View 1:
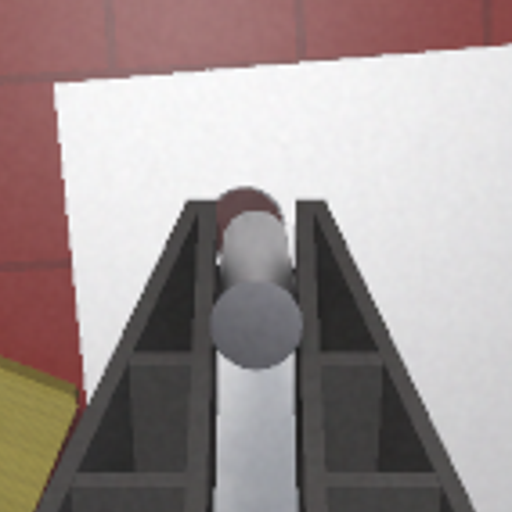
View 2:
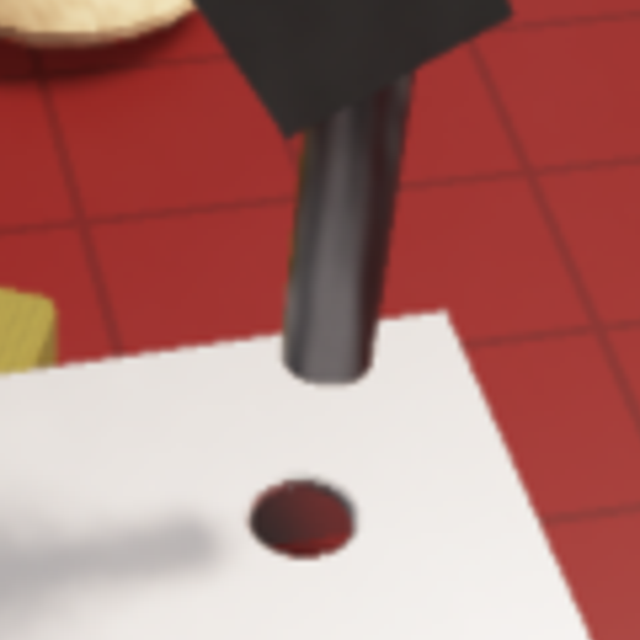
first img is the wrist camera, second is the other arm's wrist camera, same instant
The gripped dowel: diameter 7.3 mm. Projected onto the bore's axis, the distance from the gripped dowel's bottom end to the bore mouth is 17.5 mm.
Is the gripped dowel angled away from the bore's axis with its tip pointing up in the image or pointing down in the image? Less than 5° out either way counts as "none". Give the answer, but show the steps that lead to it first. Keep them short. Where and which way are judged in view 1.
Tip at x=255, y=242
50 mm back along its center line: x=256, y=312
If it were straight, that would be at x=300, y=324
The difference has a component of 12.3 px up in the image
At about 11.7 px/mm, that's 12.3 / 11.7 = 1.1 mm
Its tail end leans asin(1.1 / 50) = 1° that way, so its tip points down in the image
=> none
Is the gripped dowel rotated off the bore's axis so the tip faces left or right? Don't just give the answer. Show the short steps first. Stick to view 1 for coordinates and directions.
Tip at x=255, y=242
50 mm back along its center line: x=256, y=312
If it were straight, that would be at x=300, y=324
The difference has a component of 44.1 px left
At about 11.93 px/mm, that's 44.1 / 11.93 = 3.7 mm
Its tail end leans asin(3.7 / 50) = 4° that way, so its tip points right
=> Right
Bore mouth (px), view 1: x=245, y=226
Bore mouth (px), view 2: x=301, y=515
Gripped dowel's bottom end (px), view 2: x=326, y=356
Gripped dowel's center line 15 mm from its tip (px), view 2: x=347, y=186
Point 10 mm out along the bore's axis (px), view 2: x=312, y=428
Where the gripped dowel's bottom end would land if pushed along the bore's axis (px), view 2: x=306, y=515
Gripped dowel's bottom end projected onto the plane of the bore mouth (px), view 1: x=244, y=223
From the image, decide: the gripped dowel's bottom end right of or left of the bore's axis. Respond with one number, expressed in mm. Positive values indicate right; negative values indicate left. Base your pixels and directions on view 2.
0.4
